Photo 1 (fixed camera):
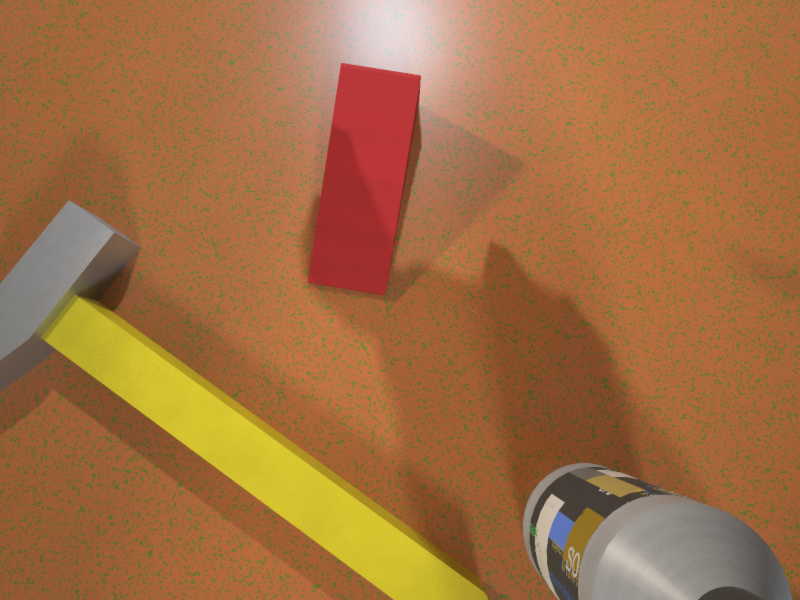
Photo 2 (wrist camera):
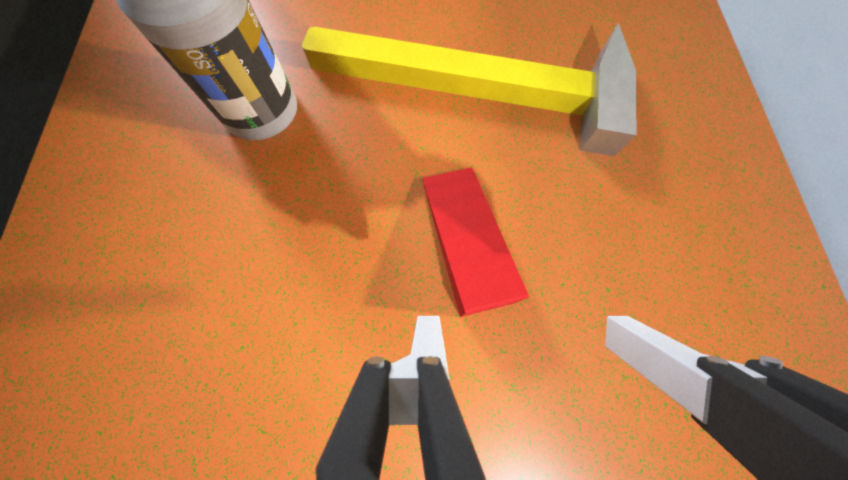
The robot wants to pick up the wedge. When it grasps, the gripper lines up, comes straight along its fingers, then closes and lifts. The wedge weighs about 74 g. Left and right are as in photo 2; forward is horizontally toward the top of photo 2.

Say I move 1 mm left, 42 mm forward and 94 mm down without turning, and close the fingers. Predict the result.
It's held firmly, and lifts cleanly.

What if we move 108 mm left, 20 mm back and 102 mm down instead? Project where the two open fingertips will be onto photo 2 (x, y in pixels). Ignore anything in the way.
(273, 368) and (374, 368)

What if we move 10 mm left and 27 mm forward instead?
(414, 267) and (572, 268)
